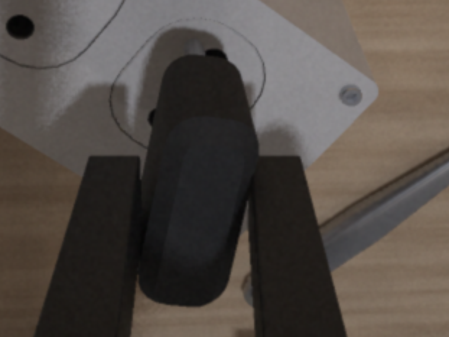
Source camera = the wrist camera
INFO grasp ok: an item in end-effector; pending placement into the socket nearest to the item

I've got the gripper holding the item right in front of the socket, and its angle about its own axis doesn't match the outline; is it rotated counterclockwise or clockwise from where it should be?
It's rotated 27° counterclockwise from where it should be.
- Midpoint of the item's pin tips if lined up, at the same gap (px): (187, 94)
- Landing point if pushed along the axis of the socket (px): (184, 82)
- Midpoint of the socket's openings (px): (187, 89)
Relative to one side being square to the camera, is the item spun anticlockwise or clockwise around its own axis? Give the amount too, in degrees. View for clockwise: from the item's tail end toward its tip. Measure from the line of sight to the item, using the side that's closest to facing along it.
Clockwise, 17°
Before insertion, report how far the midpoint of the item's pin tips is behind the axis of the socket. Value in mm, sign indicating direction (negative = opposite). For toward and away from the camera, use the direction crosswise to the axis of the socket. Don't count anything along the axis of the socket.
-2.0
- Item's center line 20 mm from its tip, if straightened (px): (183, 155)
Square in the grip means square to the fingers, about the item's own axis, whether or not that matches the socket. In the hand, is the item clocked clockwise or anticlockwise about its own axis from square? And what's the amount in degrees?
Clockwise, 12°
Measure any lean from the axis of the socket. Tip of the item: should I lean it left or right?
Right.
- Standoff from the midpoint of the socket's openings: 1.4 mm
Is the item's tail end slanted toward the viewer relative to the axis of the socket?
Yes
